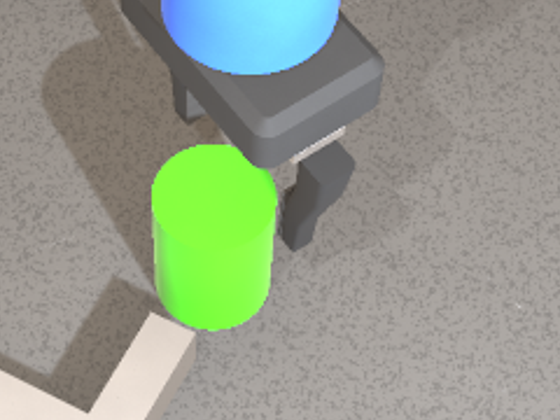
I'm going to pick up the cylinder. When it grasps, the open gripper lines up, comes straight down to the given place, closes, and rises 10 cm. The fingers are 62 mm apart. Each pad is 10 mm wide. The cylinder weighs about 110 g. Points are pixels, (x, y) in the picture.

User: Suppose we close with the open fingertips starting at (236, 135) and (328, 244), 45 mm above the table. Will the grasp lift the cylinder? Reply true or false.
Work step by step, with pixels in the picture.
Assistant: Way in: clear.
Between the pads: nothing. They close 3 mm to the side of it.
Answer: false
